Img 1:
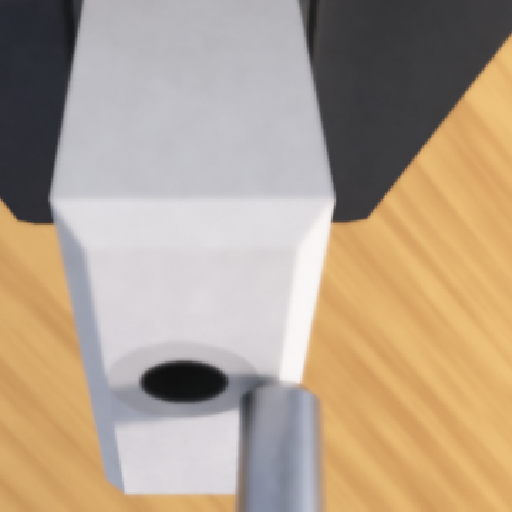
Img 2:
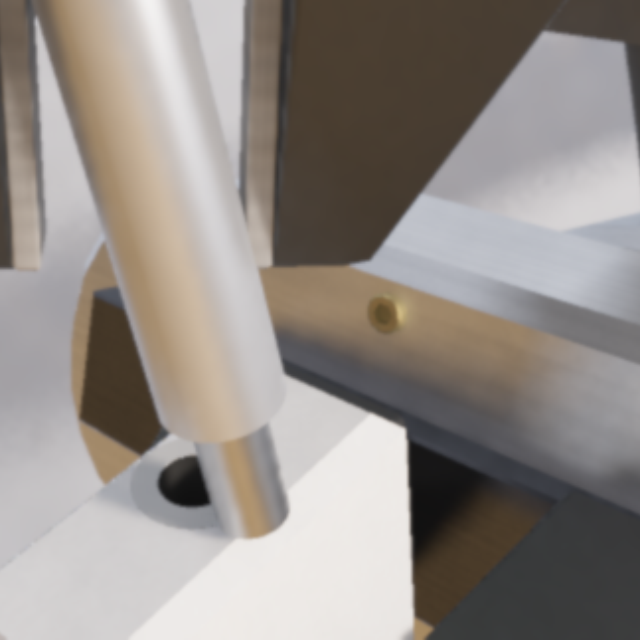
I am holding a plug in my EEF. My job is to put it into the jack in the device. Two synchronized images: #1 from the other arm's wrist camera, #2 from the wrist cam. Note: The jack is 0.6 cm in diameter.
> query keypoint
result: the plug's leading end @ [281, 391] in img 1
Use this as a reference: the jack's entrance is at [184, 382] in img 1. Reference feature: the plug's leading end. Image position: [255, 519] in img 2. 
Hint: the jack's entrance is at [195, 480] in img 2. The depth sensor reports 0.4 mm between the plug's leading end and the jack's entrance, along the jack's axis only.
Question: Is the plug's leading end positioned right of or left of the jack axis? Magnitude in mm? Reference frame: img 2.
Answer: right, 4.1 mm
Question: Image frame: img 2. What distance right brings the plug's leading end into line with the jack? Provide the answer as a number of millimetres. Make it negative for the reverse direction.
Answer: -4.1
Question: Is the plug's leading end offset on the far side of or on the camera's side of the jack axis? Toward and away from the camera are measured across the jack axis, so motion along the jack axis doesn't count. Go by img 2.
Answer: camera's side
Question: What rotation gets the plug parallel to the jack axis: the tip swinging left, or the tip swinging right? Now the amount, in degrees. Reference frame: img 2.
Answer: left, 7.2 deg
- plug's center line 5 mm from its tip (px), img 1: [280, 469]
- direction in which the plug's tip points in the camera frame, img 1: [0.09, -0.75, 0.65]
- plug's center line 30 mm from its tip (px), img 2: [153, 153]
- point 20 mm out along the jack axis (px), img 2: [164, 255]
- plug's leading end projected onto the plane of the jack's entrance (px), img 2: [256, 523]
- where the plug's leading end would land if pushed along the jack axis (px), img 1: [281, 386]
